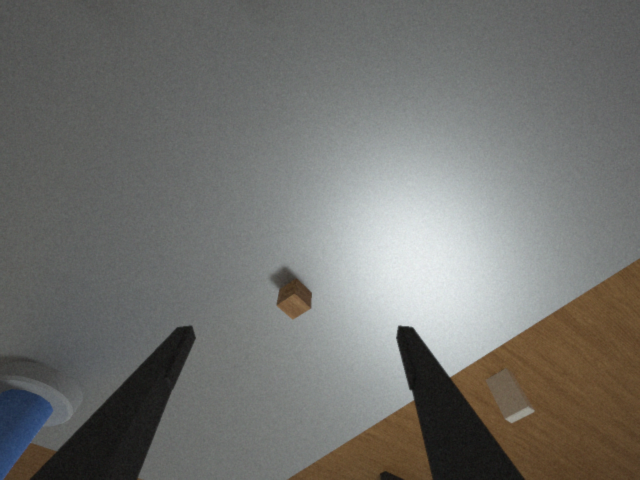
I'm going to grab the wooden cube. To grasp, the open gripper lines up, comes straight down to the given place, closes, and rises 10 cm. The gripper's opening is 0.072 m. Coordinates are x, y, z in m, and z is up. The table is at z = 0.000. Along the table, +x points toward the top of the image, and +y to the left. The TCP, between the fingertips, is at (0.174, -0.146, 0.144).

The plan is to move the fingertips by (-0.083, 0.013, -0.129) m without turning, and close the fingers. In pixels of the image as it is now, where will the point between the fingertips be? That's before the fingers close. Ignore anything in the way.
(295, 286)

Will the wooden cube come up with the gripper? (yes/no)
no
